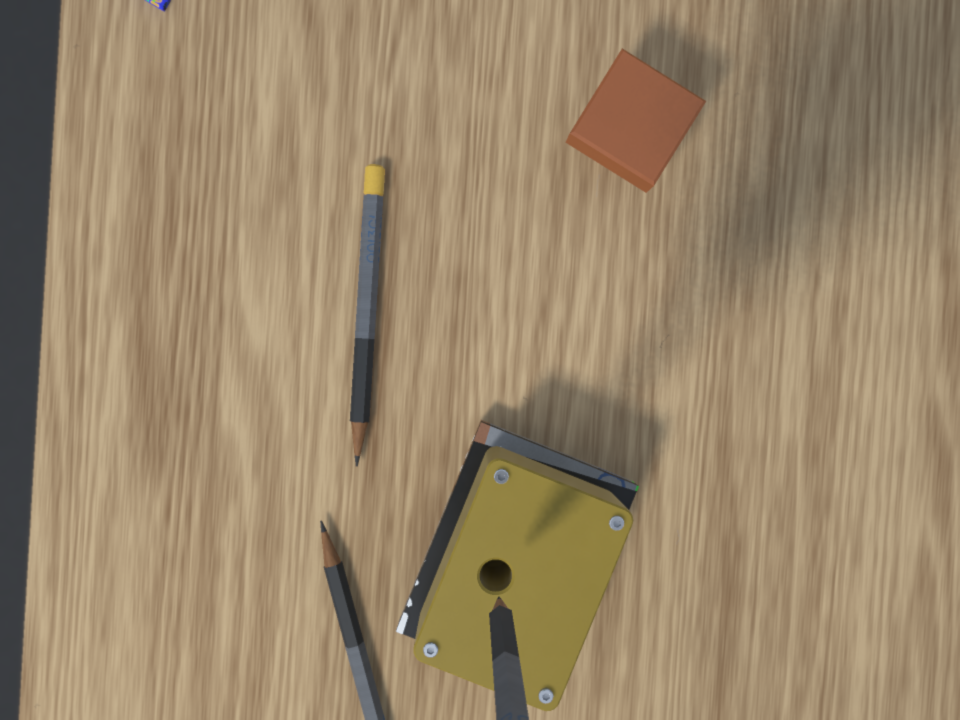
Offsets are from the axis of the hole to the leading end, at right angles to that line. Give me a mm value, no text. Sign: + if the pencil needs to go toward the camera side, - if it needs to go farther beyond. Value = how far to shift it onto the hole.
1

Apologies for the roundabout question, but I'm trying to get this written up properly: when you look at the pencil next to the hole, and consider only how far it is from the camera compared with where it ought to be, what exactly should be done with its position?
Move it closer to the camera

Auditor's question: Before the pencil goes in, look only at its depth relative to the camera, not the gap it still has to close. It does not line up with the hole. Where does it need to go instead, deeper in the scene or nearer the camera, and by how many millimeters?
Nearer the camera, 1 mm
